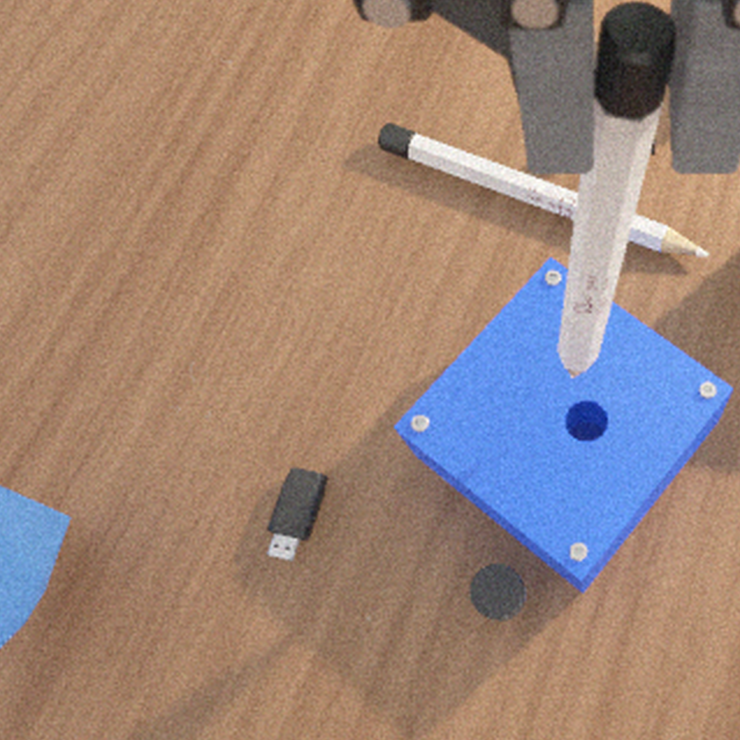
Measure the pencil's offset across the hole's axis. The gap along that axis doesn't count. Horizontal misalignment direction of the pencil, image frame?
left

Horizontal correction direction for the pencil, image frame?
right

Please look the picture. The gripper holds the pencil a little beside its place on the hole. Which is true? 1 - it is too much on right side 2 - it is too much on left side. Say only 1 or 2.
2

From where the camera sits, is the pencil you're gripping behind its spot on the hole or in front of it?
Behind

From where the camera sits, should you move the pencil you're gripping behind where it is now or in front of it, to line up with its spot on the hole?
In front

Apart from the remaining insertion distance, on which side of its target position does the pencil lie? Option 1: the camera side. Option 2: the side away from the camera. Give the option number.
2

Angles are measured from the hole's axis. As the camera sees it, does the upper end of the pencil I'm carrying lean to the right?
Yes

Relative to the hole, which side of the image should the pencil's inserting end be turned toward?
Right
